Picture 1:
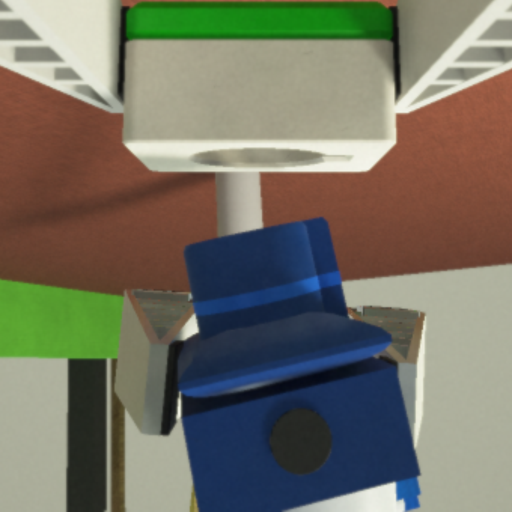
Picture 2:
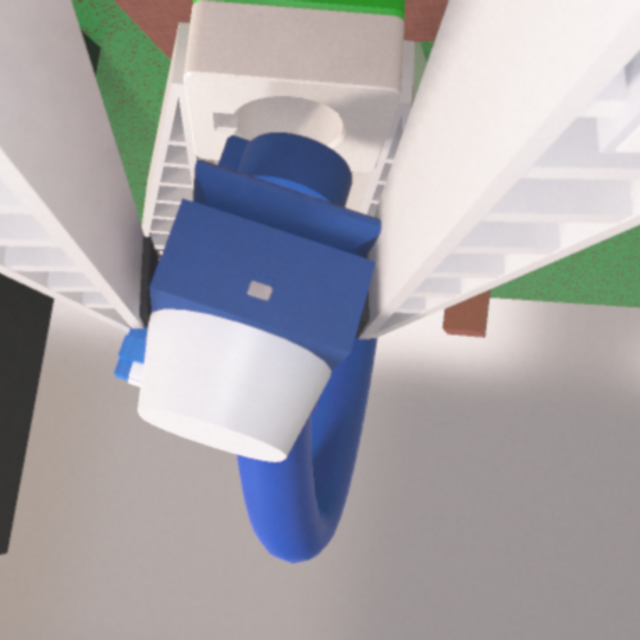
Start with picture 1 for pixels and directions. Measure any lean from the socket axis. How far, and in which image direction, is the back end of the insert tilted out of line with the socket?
12° to the right

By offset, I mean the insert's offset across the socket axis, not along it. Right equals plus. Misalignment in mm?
-2.8 mm

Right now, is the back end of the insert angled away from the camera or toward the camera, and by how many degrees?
Away from the camera, 2 degrees

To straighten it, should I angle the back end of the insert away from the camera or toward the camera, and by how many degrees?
Toward the camera, 2 degrees

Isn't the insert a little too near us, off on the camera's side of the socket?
No

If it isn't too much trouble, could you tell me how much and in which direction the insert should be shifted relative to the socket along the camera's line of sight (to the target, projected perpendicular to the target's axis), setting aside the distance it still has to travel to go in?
8.8 mm toward the camera
